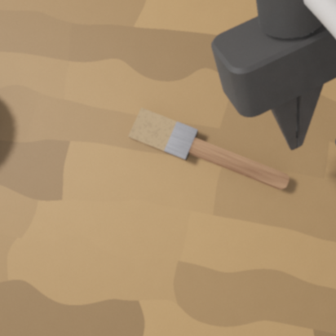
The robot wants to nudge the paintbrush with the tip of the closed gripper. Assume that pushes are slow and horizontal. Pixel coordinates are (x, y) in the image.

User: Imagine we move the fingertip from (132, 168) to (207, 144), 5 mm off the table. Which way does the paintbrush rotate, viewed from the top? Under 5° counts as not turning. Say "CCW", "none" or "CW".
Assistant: CW
